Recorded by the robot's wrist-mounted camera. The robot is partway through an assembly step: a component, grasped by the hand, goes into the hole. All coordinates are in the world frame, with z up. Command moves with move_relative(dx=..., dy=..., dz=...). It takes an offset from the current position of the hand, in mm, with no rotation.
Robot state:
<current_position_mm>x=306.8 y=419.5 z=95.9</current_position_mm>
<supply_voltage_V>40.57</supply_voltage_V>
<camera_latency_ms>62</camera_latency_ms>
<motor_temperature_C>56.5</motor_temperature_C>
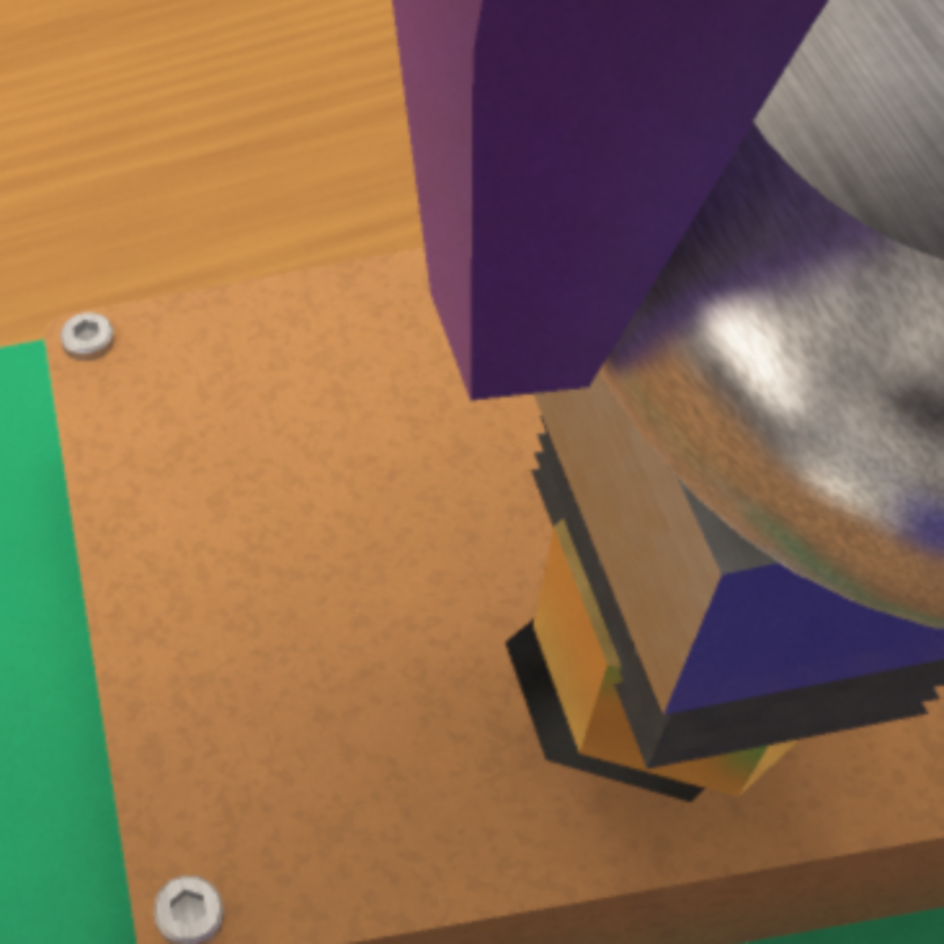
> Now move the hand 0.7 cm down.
move_relative(dx=0.0, dy=0.0, dz=-7.0)
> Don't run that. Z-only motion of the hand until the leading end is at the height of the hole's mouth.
move_relative(dx=0.0, dy=0.0, dz=-10.4)
